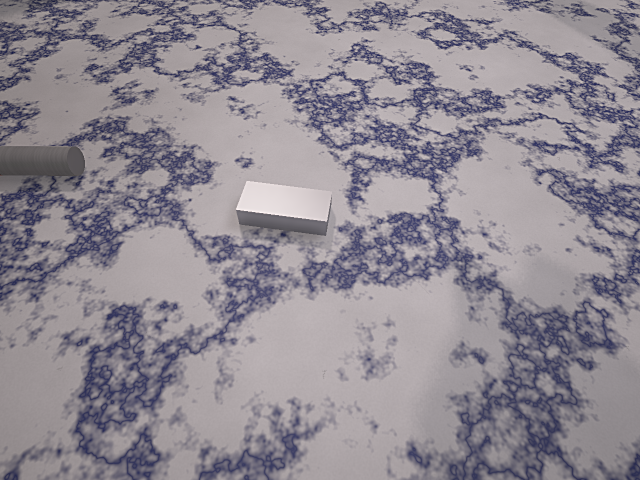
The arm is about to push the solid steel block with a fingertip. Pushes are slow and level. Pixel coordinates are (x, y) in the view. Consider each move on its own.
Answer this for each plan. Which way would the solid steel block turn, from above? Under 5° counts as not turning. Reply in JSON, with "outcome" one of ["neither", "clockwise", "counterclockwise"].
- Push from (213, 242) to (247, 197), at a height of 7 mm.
{"outcome": "clockwise"}
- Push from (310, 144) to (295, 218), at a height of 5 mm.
{"outcome": "clockwise"}
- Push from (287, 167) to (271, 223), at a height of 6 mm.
{"outcome": "counterclockwise"}
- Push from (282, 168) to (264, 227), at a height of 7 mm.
{"outcome": "counterclockwise"}
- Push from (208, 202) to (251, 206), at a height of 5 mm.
{"outcome": "neither"}
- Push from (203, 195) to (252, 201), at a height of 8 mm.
{"outcome": "neither"}
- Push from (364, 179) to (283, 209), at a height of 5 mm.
{"outcome": "clockwise"}
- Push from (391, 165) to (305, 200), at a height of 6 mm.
{"outcome": "clockwise"}
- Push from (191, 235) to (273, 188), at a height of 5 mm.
{"outcome": "clockwise"}
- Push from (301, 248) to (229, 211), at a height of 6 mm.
{"outcome": "clockwise"}
